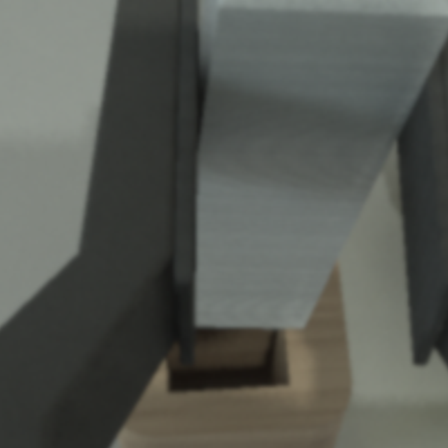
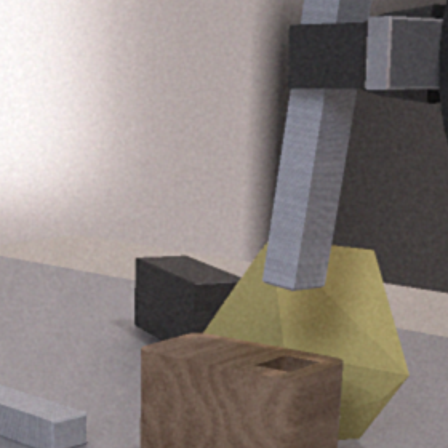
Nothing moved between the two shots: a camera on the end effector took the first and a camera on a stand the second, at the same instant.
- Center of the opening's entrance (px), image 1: (226, 346)
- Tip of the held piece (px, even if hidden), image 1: (238, 284)
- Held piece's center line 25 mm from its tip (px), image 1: (257, 217)
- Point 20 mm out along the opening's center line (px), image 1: (228, 294)
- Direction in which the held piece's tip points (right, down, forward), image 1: [-0.07, 0.40, 0.91]
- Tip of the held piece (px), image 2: (293, 285)
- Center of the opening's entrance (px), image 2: (287, 363)
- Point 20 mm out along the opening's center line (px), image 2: (291, 296)
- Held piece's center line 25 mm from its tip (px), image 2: (307, 198)
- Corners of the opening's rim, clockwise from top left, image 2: (254, 365), (284, 355), (320, 361), (290, 372)
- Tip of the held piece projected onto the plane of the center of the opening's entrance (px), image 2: (289, 362)
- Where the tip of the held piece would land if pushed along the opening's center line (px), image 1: (235, 344)
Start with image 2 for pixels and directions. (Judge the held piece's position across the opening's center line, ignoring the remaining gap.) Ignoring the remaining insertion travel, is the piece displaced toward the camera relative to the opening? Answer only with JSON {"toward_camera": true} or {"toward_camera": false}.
{"toward_camera": false}
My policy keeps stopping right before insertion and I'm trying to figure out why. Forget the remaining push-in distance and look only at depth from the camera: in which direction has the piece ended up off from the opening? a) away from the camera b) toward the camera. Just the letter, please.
a
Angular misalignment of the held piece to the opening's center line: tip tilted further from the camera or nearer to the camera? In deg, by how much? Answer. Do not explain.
0°
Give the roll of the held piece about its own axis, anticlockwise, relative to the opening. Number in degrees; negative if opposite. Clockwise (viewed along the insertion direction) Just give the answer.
-4
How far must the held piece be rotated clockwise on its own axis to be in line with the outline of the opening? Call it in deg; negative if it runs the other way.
-4
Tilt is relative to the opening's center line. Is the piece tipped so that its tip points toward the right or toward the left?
Its tip points toward the left.
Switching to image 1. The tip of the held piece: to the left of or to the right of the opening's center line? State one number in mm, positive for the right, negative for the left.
1.3
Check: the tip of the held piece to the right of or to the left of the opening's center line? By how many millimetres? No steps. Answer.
1.3 mm right
